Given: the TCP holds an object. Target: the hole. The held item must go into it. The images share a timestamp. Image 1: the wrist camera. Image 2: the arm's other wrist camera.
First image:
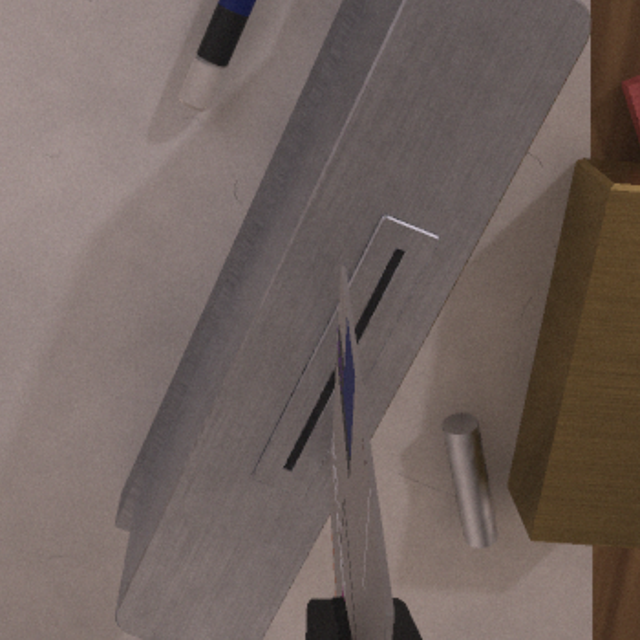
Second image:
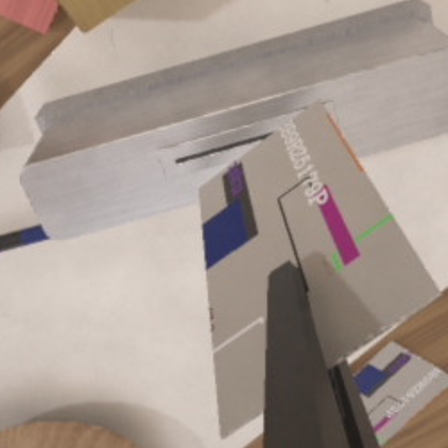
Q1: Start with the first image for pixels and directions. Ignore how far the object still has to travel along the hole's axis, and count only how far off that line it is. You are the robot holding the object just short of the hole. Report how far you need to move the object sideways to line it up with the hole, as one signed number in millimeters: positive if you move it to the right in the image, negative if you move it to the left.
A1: +1.8 mm
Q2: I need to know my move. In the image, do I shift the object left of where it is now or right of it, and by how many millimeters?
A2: Right of it, 1.8 mm
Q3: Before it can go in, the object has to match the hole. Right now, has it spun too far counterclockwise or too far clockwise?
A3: counterclockwise
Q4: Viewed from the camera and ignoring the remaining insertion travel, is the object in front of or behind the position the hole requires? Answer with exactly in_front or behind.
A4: behind
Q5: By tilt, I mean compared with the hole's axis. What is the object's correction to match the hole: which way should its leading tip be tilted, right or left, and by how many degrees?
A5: Left, 3 degrees
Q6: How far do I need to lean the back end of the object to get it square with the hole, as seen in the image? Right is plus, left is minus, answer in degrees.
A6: 3°
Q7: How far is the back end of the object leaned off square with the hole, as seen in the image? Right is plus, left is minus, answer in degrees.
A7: -3°
